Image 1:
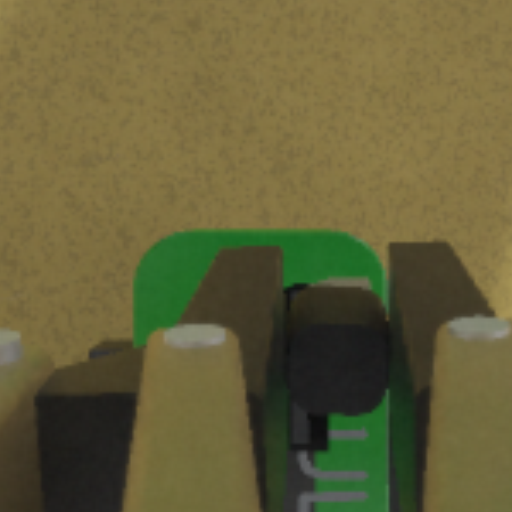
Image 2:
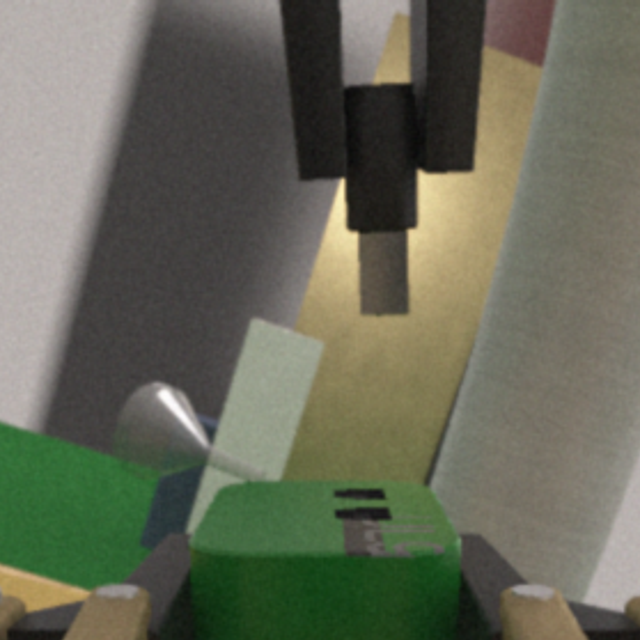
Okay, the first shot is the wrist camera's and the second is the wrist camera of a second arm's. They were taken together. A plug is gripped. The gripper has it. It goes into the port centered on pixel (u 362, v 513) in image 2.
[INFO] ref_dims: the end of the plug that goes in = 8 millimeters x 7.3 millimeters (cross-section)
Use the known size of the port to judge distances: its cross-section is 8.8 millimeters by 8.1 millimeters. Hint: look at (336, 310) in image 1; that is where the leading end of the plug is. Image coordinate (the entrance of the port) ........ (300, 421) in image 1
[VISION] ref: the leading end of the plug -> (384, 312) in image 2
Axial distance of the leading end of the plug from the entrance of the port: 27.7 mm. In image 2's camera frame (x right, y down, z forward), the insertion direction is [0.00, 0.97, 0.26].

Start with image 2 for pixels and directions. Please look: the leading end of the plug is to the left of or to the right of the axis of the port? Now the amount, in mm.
right, 3 mm

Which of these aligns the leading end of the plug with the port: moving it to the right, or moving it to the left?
left

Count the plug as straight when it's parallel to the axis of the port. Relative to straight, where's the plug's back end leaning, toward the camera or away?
It's leaning toward the camera.

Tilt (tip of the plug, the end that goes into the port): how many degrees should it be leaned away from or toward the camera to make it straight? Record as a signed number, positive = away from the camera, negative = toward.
-7°

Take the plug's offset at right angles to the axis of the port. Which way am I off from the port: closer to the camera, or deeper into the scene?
Deeper into the scene.

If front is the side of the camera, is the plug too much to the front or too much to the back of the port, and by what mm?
Too much to the back, 17 mm.

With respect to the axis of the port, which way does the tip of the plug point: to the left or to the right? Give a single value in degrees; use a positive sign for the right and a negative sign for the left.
2

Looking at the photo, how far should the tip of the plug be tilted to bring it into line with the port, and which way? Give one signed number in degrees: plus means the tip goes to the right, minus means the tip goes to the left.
-2°
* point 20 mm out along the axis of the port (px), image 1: (304, 443)
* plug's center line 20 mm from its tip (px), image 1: (337, 345)
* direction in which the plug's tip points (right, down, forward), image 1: [-0.01, -0.17, 0.99]
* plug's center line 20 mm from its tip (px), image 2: (380, 171)
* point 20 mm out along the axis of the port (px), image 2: (364, 371)
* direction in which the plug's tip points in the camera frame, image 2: [0.05, 0.92, 0.38]
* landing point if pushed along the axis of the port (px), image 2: (381, 490)
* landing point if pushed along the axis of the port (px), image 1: (326, 297)
